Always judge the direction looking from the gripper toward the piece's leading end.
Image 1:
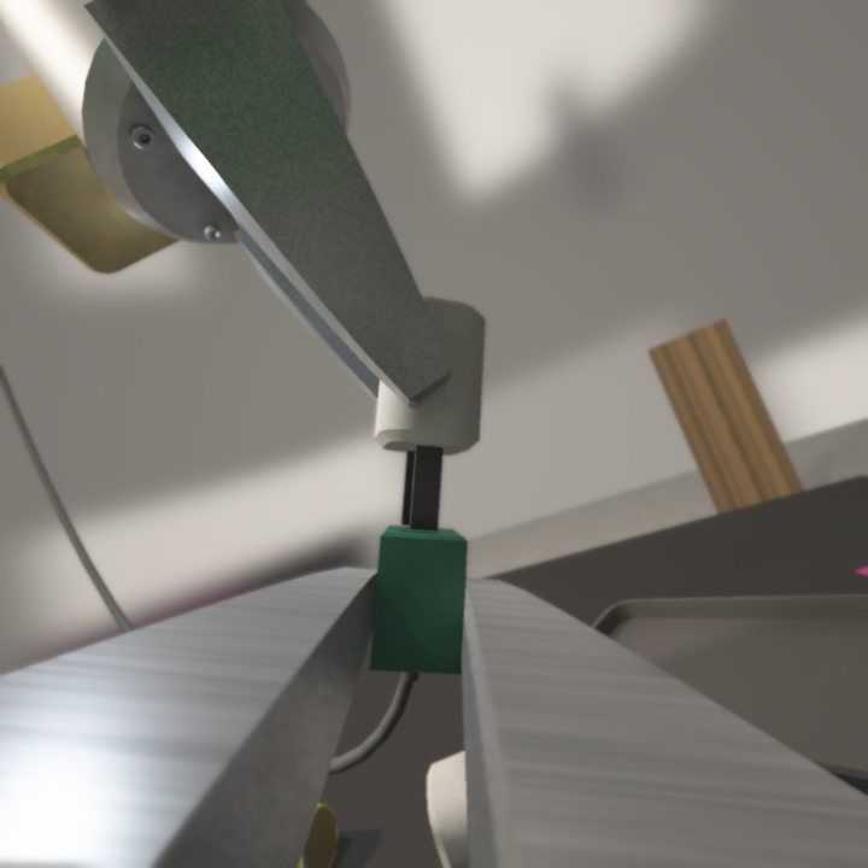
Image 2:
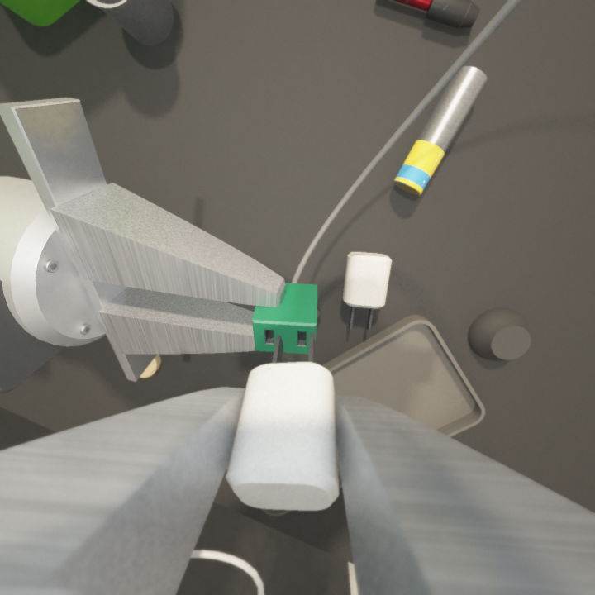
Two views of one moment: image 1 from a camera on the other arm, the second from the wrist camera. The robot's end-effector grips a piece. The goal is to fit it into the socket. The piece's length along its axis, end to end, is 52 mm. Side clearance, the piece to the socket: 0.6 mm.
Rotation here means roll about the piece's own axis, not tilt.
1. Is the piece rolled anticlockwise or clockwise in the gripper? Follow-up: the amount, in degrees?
Anticlockwise, 10°
